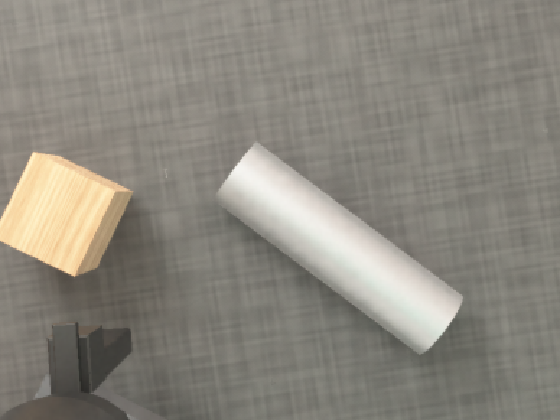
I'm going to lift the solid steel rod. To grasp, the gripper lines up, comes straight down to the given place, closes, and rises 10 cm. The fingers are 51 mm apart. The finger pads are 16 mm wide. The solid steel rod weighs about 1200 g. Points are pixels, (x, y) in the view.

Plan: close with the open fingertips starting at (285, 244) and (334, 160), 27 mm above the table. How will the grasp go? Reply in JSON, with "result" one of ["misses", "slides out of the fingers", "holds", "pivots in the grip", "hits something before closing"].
{"result": "hits something before closing"}
